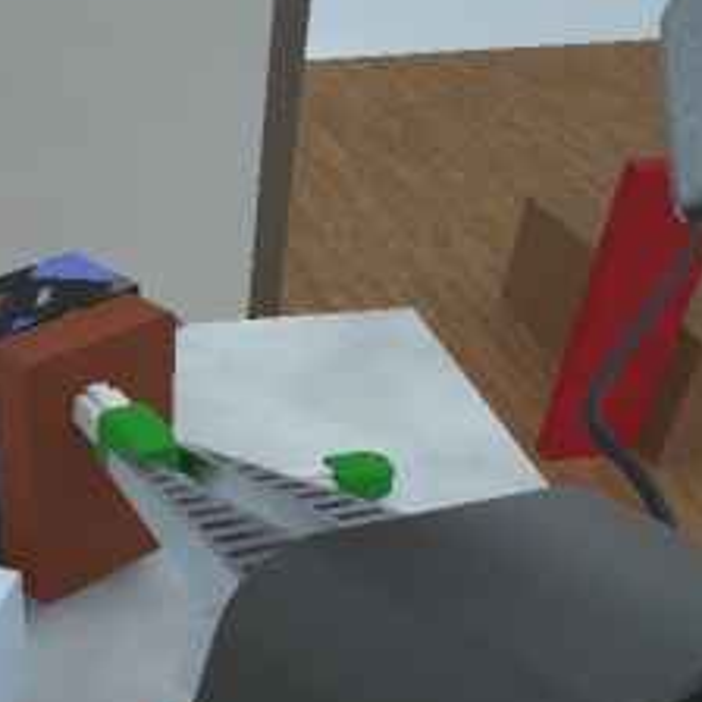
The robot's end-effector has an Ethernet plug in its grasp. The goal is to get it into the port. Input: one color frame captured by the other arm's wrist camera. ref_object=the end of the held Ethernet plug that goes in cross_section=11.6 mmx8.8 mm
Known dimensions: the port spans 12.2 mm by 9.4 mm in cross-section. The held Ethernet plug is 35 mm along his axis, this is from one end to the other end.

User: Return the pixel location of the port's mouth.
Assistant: (91, 420)
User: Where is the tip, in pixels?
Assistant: (95, 404)
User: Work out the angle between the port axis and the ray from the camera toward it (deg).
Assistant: 46
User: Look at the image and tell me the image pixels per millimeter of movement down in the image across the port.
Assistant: 4.0
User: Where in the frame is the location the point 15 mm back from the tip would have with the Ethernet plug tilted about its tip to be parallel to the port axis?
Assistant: (133, 427)
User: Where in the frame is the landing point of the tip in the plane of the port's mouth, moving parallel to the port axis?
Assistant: (91, 402)
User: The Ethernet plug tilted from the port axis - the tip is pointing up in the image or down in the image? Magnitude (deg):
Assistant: 9 deg up
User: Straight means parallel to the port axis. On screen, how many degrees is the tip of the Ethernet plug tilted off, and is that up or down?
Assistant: 9°, up
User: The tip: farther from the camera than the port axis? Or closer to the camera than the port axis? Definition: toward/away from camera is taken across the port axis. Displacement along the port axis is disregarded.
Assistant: closer
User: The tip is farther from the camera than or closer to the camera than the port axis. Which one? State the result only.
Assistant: closer
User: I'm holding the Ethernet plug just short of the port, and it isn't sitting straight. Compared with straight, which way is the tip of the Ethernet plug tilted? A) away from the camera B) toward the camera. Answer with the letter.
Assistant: A
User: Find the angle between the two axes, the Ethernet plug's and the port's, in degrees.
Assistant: 13
